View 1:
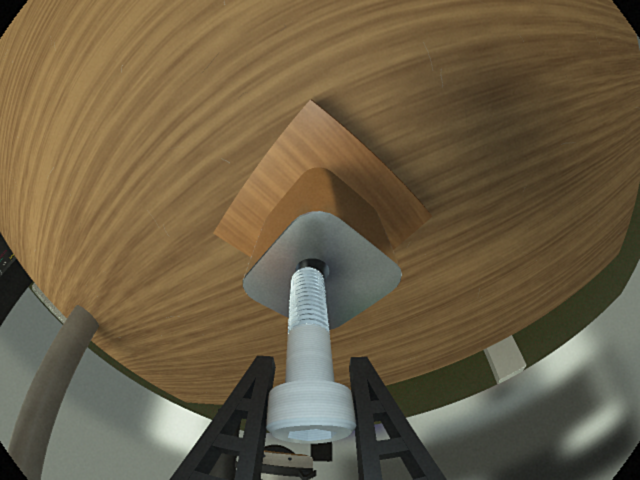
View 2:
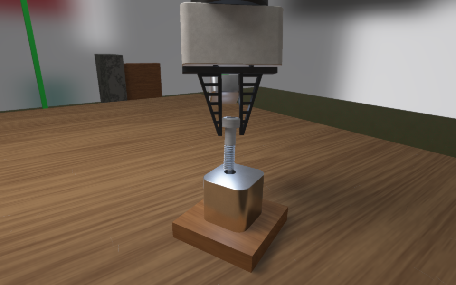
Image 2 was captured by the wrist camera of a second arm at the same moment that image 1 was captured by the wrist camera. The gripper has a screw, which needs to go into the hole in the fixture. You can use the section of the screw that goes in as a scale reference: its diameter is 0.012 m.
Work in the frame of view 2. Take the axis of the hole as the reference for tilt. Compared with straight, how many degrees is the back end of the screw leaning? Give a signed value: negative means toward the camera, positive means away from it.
+7°
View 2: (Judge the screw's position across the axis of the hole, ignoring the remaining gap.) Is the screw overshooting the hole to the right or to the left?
left
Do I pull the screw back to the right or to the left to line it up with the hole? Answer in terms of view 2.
right
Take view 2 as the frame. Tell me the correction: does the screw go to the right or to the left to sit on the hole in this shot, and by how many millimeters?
To the right, 1.4 millimeters
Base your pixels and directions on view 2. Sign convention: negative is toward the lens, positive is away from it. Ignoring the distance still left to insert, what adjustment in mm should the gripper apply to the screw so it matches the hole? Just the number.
0.8
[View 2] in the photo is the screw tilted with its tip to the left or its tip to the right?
left
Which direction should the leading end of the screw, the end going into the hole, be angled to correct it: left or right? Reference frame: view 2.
right
